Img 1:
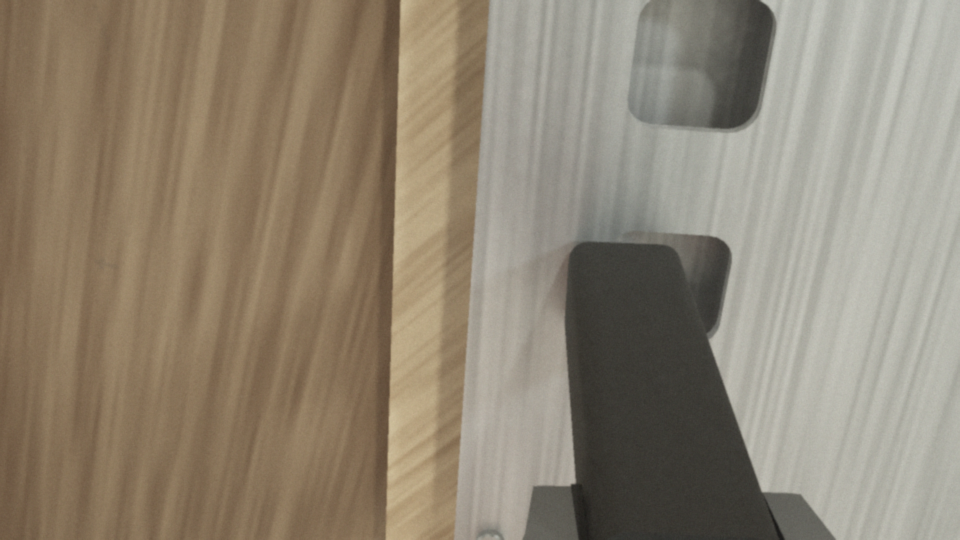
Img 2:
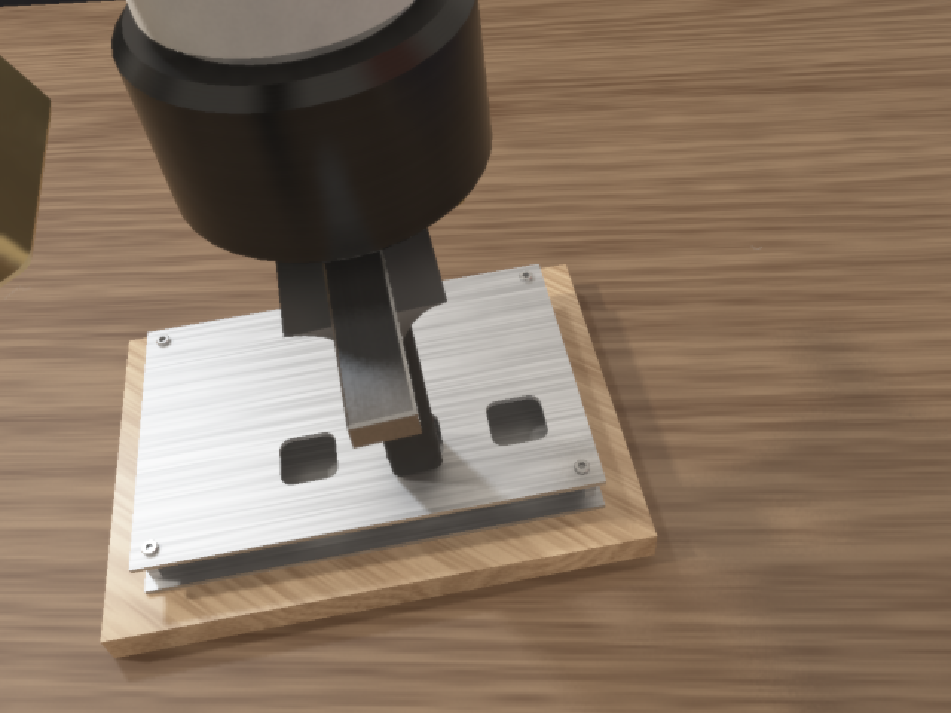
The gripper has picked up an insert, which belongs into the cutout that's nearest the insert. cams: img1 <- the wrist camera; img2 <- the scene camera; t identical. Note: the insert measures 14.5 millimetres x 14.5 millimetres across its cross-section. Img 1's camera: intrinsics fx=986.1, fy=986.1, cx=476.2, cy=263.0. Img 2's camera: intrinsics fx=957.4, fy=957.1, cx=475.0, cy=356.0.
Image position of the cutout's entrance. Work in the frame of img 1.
[664, 289]
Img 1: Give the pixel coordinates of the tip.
[621, 293]
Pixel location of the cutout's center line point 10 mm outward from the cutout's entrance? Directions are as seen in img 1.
[676, 325]
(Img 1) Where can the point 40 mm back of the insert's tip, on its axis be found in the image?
[656, 473]
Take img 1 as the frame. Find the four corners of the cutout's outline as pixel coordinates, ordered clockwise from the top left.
[610, 229], [736, 237], [715, 346], [596, 338]
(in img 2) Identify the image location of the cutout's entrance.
[413, 438]
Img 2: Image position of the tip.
[414, 451]
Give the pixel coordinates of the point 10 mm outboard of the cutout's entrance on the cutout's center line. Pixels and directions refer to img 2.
[408, 418]
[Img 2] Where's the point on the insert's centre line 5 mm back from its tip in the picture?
[411, 441]
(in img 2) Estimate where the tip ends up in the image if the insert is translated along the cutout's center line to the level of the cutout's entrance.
[415, 455]
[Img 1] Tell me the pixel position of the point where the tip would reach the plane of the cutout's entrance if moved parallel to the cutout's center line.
[619, 286]
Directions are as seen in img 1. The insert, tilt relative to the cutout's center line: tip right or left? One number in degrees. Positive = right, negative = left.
0.8
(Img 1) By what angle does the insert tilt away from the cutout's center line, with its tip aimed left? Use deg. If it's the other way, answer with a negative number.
-0.8
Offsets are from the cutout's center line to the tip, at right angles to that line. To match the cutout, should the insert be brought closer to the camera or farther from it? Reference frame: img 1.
Farther
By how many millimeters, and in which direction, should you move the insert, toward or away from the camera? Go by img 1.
2 mm away from the camera
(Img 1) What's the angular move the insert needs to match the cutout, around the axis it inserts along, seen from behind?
2.2 degrees clockwise
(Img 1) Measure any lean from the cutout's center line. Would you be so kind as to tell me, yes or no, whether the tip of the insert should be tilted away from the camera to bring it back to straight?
No
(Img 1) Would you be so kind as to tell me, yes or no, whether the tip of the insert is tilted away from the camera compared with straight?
Yes
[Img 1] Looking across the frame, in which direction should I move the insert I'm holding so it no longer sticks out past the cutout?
To the right.
